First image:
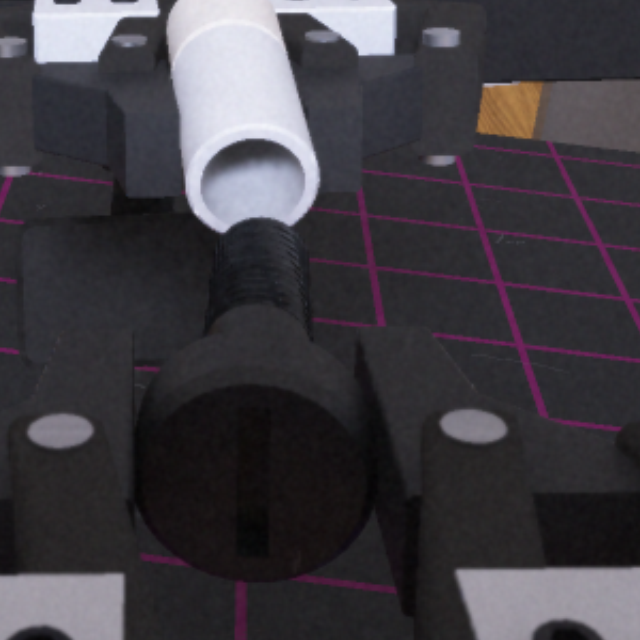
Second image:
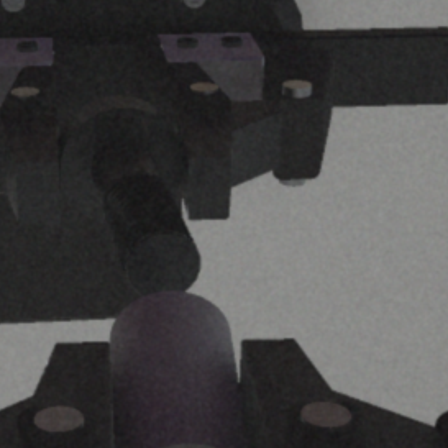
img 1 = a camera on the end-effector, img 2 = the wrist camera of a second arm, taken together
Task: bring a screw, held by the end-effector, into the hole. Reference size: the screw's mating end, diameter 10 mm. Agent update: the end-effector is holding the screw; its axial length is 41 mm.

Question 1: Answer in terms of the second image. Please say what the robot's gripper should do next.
Swing the screw's back end 8° to the right and 9° toward the viewer, pivoting on its tip. Move the screw 2.5 mm away from the viewer. Then slide it straight in.
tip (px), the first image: [260, 259]
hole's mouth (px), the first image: [252, 184]
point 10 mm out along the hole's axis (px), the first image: [263, 235]
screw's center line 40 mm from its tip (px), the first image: [253, 476]
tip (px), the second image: [163, 267]
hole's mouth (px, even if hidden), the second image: [170, 337]
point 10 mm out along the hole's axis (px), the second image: [165, 286]
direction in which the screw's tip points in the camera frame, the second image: [0.14, 0.38, -0.91]
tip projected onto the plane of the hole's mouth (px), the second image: [168, 320]
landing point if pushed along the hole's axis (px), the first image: [250, 204]

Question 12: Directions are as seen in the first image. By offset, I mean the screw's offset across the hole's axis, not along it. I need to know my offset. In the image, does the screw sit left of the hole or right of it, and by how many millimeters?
Left of it, 0.7 mm

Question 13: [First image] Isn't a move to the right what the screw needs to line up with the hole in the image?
Yes
